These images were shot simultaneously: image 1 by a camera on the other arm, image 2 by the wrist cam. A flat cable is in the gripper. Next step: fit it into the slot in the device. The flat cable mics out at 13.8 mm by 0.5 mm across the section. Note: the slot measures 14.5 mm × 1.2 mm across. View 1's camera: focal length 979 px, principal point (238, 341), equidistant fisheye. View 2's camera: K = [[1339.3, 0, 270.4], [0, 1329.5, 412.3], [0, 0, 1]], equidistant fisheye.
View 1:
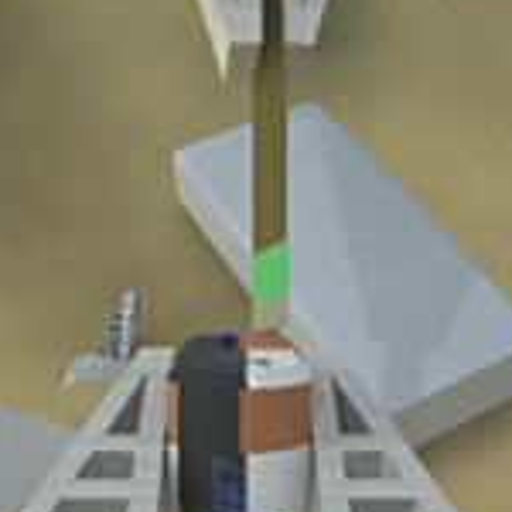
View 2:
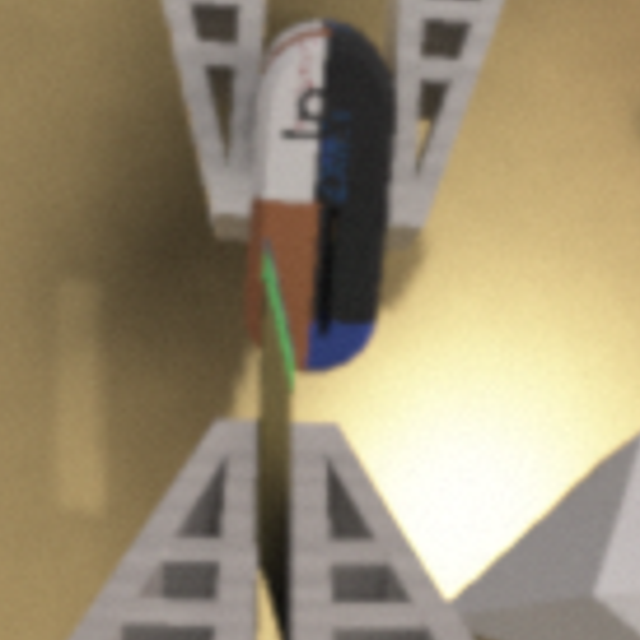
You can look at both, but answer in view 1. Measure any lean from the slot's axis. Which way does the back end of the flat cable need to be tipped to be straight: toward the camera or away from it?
The back end needs to be tipped toward the camera.
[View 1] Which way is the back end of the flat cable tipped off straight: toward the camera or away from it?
The back end is tipped away from the camera.
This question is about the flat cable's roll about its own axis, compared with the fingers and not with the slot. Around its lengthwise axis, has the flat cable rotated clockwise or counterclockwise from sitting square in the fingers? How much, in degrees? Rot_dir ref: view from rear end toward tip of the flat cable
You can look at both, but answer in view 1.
Counterclockwise, 12°
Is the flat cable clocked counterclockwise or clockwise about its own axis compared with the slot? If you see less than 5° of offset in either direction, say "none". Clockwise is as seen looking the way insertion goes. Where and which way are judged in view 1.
Counterclockwise
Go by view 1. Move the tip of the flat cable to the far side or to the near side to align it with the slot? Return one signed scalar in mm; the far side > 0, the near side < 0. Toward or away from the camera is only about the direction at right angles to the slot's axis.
-2.3
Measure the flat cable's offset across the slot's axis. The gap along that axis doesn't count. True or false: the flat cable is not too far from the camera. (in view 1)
False
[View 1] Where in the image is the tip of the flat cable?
(269, 329)
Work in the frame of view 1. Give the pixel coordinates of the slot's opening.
(228, 341)
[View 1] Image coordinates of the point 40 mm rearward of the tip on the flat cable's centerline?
(266, 22)
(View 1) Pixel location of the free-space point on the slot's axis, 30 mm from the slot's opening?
(228, 93)
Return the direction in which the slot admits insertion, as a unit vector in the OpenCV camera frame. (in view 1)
[0.00, 0.99, 0.12]
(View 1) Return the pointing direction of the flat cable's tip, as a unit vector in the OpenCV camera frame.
[0.00, 1.00, -0.05]
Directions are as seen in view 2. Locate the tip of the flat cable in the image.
(279, 292)
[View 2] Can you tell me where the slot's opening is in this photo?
(327, 272)
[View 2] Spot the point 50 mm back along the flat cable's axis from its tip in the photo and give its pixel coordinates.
(274, 593)
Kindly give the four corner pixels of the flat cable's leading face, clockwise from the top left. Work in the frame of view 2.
(264, 237), (269, 236), (293, 344), (289, 345)
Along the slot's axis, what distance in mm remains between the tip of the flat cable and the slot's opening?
1.3 mm
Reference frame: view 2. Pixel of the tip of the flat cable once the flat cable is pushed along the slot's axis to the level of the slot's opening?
(279, 288)
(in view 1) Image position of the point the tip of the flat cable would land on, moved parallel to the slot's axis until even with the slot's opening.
(269, 339)
